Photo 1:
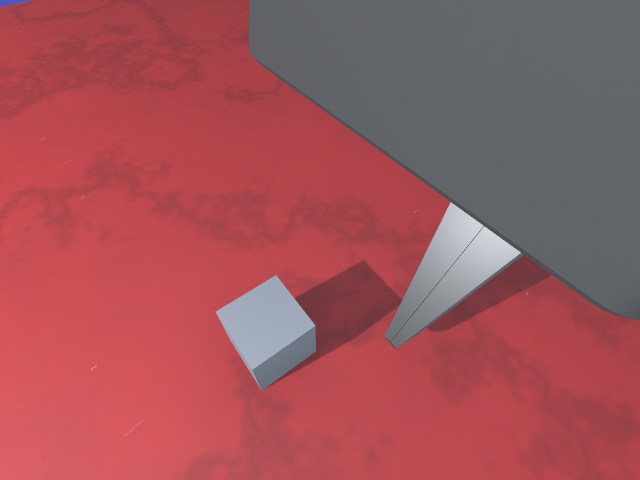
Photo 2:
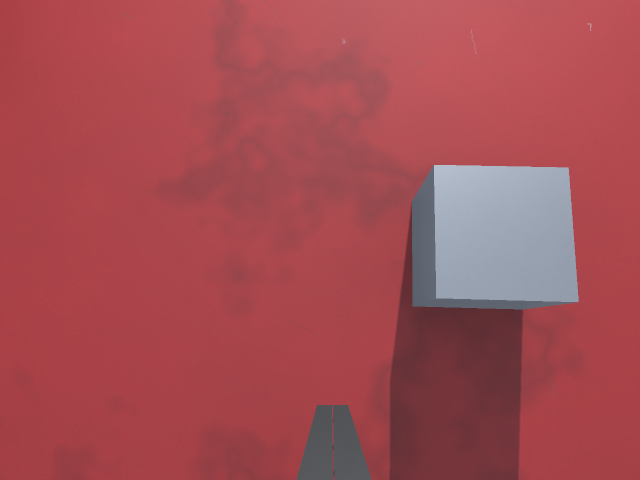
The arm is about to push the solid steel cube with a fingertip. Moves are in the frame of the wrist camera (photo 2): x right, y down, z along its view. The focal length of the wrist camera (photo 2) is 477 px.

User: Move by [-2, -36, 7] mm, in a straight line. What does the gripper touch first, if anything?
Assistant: Nothing

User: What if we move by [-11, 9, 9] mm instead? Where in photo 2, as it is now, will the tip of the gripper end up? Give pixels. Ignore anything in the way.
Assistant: [286, 454]
